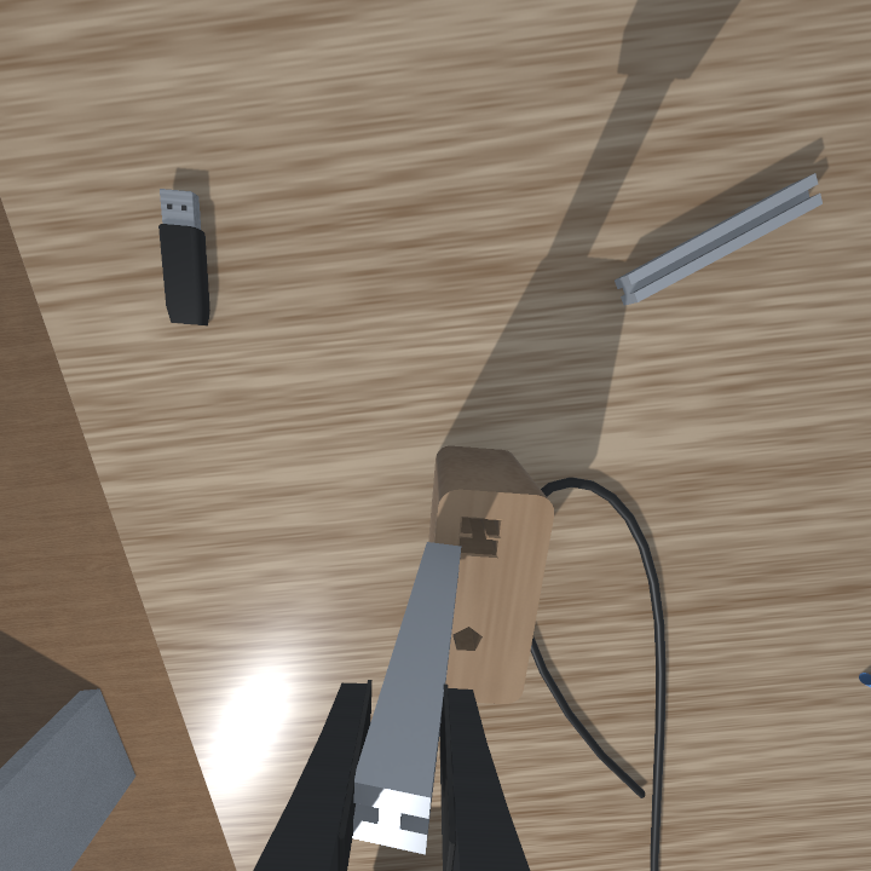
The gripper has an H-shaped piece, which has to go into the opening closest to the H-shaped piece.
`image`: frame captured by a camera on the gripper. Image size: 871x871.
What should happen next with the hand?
Swing the H-shaped piece's back end 8° to the right and 2° further from the camera, pivoting on its tip. Shift the H-shaped piece 13 mm to the right and 4 mm nearer to the camera. Then guide it straight in.

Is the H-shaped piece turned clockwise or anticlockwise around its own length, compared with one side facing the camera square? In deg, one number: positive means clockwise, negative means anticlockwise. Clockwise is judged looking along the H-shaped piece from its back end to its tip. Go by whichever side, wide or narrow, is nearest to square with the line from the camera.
-6
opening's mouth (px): (479, 537)
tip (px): (442, 559)
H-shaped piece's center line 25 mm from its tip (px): (432, 609)
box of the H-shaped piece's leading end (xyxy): [424, 542, 461, 576]
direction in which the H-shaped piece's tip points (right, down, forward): [0.13, -0.24, 0.96]
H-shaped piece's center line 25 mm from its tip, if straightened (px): (445, 611)
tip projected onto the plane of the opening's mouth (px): (442, 555)
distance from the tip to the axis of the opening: 14 mm
